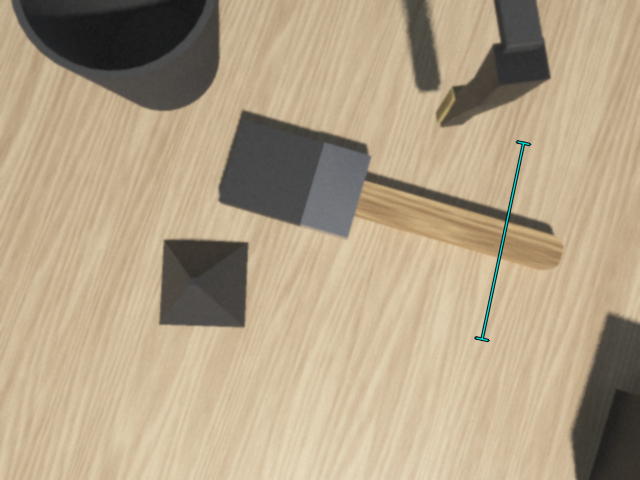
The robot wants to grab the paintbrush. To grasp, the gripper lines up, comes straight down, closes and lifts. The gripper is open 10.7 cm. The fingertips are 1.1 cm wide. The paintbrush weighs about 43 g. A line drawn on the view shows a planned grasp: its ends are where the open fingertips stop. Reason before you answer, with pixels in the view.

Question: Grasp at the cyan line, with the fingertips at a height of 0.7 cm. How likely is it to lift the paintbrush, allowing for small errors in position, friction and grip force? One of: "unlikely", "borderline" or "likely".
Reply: Open fingertips: (482, 339) and (523, 143)
Way in: clear.
The fingers overlap it by 0.5 cm from their tips.
Width at the pads: 1.8 cm
Once gripped, the pads press on it head-on.
Weight: about 43 g
Center of mass: (361, 199), 7.8 cm horizontally from the middle of where it's gripped
The pads can hold that.
Answer: likely
